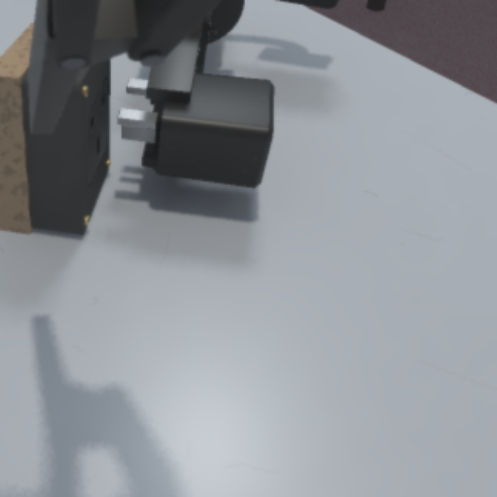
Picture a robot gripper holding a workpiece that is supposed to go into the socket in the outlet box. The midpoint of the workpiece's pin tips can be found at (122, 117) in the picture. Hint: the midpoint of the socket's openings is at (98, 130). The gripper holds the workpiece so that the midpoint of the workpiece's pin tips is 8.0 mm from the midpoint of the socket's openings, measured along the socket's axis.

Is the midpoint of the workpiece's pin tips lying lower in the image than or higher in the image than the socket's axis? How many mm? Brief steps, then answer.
Tip at (122, 117), socket at (98, 130)
Gap along the axis ≈ 8.0 mm
Pushed straight in, it lands at (105, 115)
Its miss has a component of 15.7 px toward the top of the picture
Scale that way ≈ 2.24 px/mm
Offset = 15.7 / 2.24 = 7.0 mm
=> higher, 7.0 mm

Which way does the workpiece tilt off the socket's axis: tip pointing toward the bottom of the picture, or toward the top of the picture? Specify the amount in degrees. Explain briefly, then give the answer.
Tip at (122, 117)
50 mm back along its center line: (237, 131)
If it were straight, that would be at (238, 127)
The difference has a component of 3.7 px toward the bottom of the picture
At about 2.33 px/mm, that's 3.7 / 2.33 = 1.6 mm
Its tail end leans asin(1.6 / 50) = 2° that way, so its tip points toward the top of the picture
=> up, 2°

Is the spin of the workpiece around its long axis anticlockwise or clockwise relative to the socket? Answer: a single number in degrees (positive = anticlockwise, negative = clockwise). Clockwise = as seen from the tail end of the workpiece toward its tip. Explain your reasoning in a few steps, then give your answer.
Across its tip, its midline runs from (121, 136) to (123, 97)
Matched to the socket, that would run from (121, 139) to (124, 94)
So it's rolled about 12° anticlockwise
=> 12
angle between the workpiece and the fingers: 90°
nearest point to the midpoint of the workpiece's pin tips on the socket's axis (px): (116, 132)
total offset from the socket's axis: 14.8 mm
